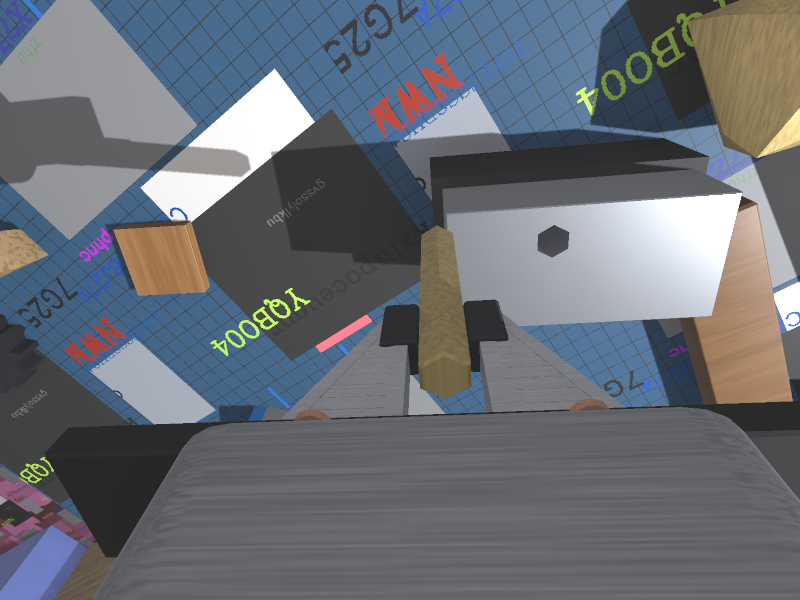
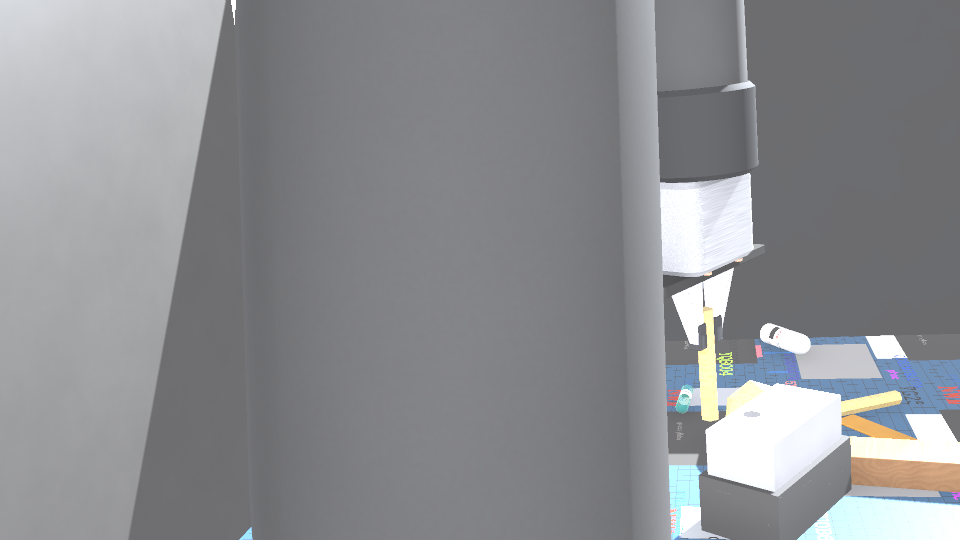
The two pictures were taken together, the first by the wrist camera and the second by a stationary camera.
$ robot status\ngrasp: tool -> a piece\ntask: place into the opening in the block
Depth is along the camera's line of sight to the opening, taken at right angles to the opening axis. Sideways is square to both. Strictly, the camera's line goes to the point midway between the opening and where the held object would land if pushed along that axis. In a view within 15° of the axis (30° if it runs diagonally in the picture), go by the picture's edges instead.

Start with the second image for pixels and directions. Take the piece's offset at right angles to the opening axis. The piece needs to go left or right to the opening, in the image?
Right
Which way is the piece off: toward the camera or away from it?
Toward the camera, 29.6 mm.
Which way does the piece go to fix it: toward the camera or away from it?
Away from the camera, 29.6 mm.
